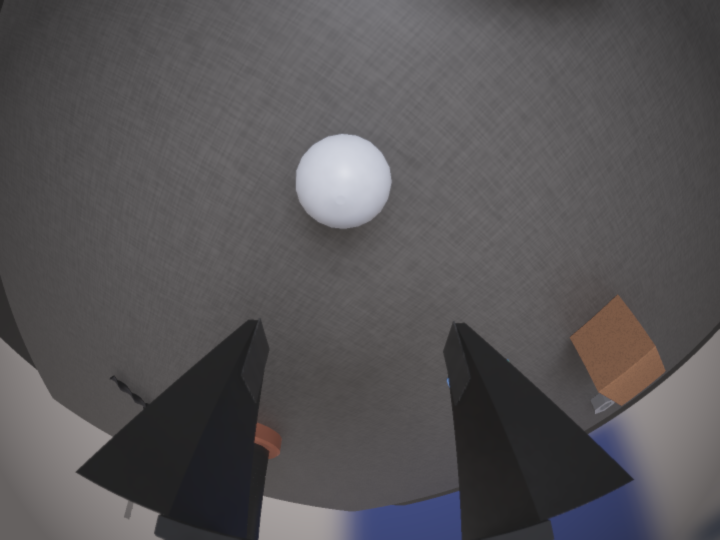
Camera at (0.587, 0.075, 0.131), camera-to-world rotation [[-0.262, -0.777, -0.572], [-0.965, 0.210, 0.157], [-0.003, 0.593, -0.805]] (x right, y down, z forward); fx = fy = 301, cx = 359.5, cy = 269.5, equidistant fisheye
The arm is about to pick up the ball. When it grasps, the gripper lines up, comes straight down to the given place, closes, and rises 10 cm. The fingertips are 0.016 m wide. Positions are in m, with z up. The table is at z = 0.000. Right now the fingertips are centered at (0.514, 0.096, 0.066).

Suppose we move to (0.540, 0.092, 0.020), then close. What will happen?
It's held firmly, and lifts cleanly.

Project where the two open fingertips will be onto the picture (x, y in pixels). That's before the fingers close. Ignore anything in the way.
(275, 206) and (427, 208)

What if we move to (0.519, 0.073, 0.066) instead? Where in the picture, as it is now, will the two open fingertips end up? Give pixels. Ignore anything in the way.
(320, 312) and (510, 311)

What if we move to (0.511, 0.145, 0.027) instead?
(204, 292) and (324, 296)

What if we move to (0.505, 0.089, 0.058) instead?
(296, 331) and (462, 332)

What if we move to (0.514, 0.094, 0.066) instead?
(270, 333) and (453, 335)

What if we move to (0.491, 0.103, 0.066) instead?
(276, 374) and (432, 376)

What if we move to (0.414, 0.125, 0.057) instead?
(304, 431) and (404, 432)

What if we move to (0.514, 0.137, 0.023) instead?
(215, 280) and (338, 283)

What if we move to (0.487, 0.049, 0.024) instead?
(403, 287) and (520, 288)
